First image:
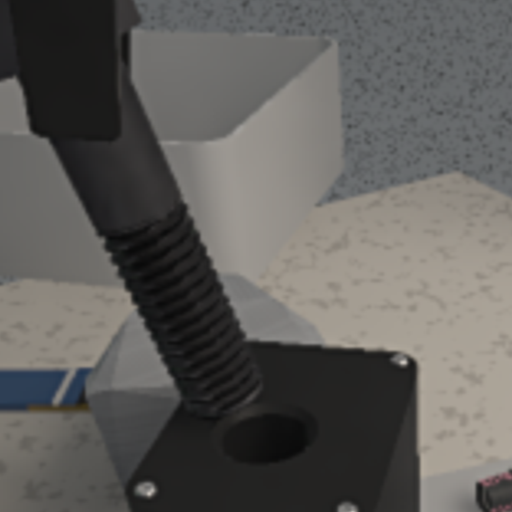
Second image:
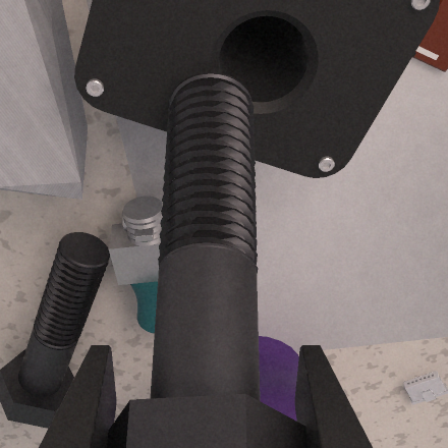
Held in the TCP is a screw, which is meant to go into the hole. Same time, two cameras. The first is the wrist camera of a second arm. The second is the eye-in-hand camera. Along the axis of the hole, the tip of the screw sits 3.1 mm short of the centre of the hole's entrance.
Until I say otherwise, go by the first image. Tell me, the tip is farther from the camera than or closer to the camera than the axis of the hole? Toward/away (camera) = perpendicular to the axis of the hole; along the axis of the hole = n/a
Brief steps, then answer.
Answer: The first image: tip at [226, 395], hole at [265, 431]
The second image: tip at [211, 103], hole at [264, 64]
Let g be the gap along the axis, d the offset away from the first image's camera, and s the offset to the right in the first image
s ≈ -7.7 mm
In the first image it looks 9.5 mm out along the axis: 0.82 g + 0.57 d + 0.01 s = 9.5
In the second image it looks -13.7 mm across the axis (right is positive): -0.98 d + 0.2 s = -13.7
Solving: g = 3.1 mm, d = 12.4 mm
Answer: farther
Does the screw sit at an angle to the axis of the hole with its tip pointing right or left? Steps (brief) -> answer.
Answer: Tip at [226, 395]
50 mm back along its center line: [133, 200]
If it were straight, that would be at [195, 189]
The difference has a component of 64.0 px left
At about 4.98 px/mm, that's 64.0 / 4.98 = 12.9 mm
Its back end leans asin(12.9 / 50) = 15° that way, so its tip points right
Answer: right
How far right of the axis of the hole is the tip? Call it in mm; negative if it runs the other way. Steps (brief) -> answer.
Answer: Tip at [226, 395], hole at [265, 431]
Gap along the axis ≈ 3.1 mm
Pushed straight in, it lands at [228, 406]
Its miss has a component of 33.0 px left
Scale that way ≈ 4.31 px/mm
Offset = 33.0 / 4.31 = 7.7 mm
Answer: -7.7
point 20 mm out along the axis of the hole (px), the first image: [255, 356]
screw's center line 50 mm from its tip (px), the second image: [207, 283]
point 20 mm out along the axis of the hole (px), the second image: [271, 107]
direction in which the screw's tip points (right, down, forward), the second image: [0.02, -0.85, 0.53]
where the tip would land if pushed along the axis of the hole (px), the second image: [210, 97]
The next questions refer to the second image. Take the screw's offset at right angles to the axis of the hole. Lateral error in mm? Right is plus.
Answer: -13.1 mm
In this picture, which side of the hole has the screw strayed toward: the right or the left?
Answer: It has strayed toward the left.
